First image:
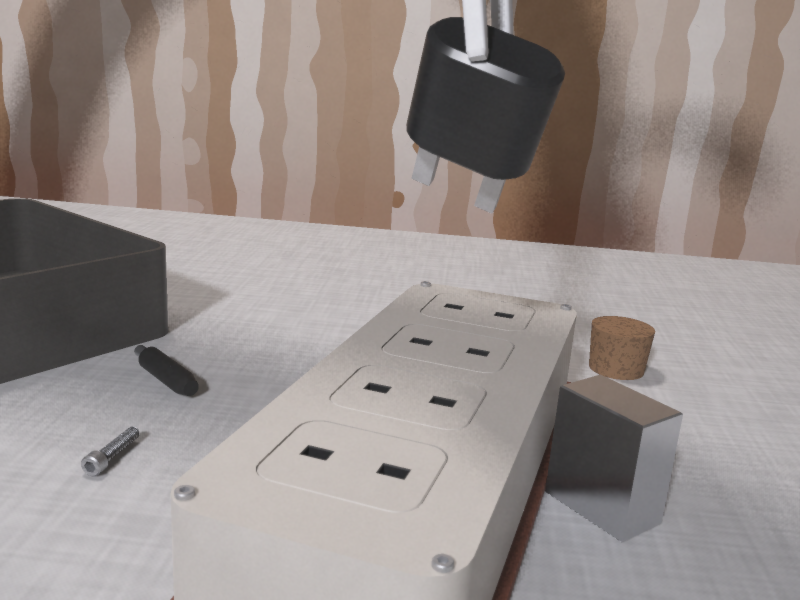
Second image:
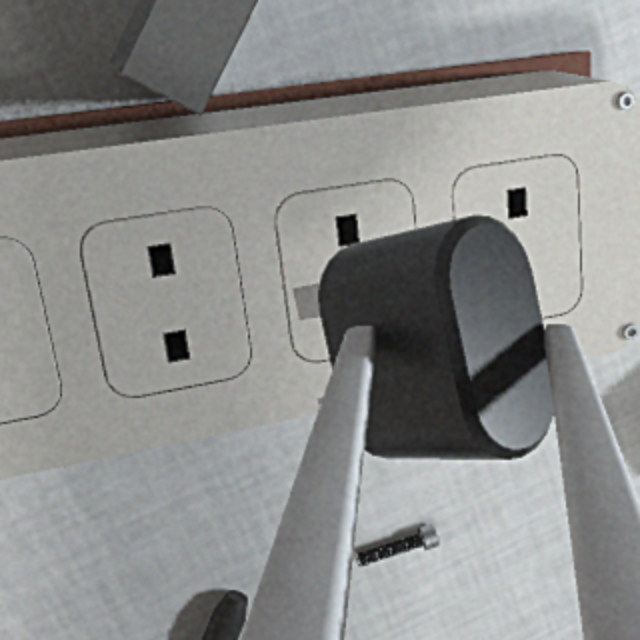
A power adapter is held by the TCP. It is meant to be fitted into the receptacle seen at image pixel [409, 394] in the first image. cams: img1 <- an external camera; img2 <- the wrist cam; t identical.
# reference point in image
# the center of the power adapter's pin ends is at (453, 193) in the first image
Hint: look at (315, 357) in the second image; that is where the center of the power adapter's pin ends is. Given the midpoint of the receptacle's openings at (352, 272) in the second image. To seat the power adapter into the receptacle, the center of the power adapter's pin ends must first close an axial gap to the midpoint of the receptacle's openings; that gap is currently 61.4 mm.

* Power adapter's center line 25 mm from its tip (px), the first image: (472, 130)
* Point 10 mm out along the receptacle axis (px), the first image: (412, 365)
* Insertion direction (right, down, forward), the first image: [-0.06, 0.95, 0.31]
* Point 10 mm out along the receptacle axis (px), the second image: (362, 282)
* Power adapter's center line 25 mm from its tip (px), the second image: (395, 348)
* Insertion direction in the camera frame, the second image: [-0.32, -0.30, 0.90]
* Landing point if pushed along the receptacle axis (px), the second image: (260, 278)
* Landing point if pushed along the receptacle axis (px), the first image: (438, 369)
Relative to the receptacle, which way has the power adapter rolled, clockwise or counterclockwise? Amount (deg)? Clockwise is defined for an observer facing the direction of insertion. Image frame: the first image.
1.3° clockwise
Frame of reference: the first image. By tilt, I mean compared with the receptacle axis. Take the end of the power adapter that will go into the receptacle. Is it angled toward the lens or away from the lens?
Away from the lens
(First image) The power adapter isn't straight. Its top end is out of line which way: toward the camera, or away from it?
toward
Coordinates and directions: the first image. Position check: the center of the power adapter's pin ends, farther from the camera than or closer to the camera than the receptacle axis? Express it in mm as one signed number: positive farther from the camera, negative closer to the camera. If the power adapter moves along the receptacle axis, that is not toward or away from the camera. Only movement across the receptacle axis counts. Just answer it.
21.7
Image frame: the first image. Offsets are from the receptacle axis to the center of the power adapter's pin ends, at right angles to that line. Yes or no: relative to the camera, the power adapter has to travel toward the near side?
Yes
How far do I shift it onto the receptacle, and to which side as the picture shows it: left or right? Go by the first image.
8.6 mm to the left
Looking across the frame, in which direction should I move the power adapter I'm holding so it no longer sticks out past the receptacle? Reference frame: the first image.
To the left.
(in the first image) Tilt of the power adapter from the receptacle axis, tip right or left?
Left
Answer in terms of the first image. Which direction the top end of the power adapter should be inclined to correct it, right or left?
It should be inclined to the left.
